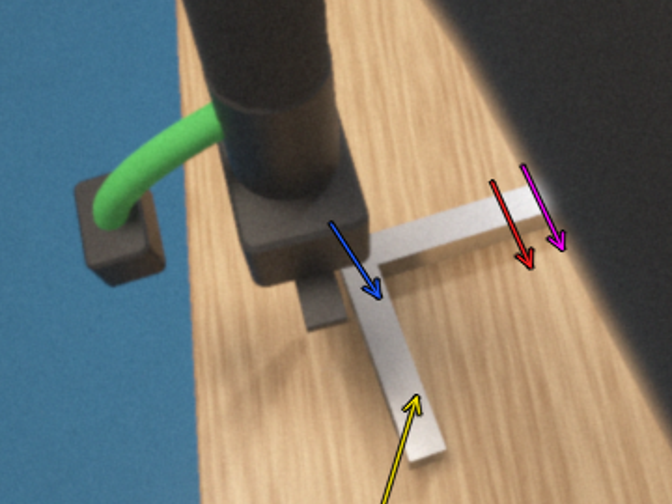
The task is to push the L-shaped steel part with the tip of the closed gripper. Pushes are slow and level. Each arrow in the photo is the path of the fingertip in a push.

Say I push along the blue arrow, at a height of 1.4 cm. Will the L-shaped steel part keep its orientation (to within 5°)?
No.
